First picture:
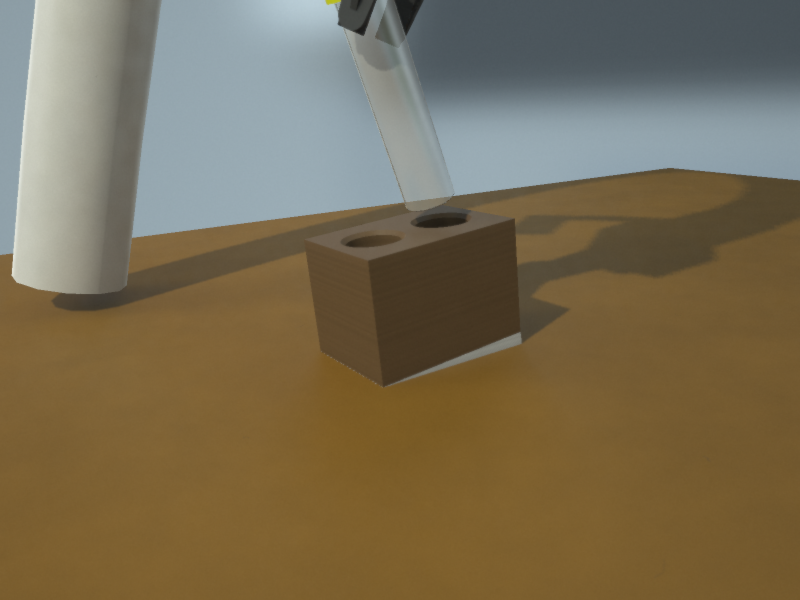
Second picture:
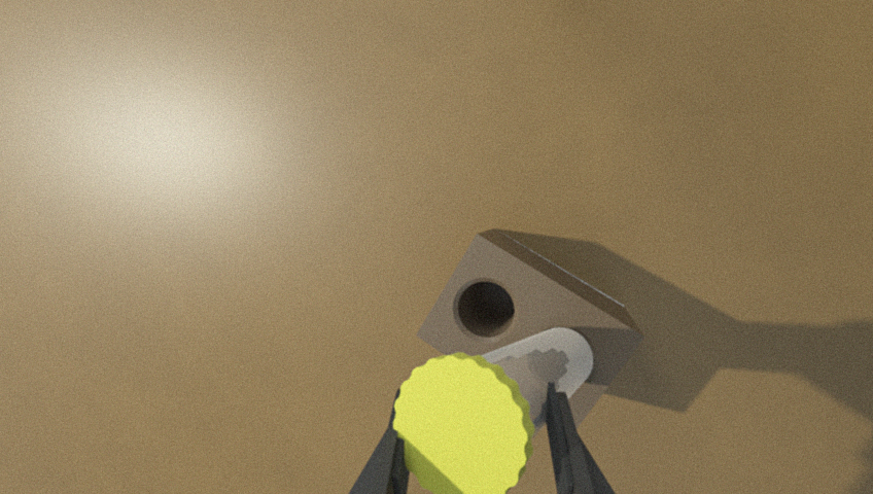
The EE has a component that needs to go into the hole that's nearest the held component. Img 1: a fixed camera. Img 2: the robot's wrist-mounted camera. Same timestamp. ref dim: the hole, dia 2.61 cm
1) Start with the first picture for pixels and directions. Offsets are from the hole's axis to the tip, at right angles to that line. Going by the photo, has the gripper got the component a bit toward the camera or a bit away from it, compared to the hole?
A bit away from the camera, 1.6 mm.

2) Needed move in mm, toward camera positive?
1.6 mm

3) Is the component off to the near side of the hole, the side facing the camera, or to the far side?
far

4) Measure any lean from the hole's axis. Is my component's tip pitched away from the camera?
Yes.

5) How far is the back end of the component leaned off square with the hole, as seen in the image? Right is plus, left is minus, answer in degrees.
-12.6°

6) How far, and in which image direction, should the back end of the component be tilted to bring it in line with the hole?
12.6° to the right

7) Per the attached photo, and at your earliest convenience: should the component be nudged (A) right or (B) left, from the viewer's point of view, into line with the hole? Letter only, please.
A
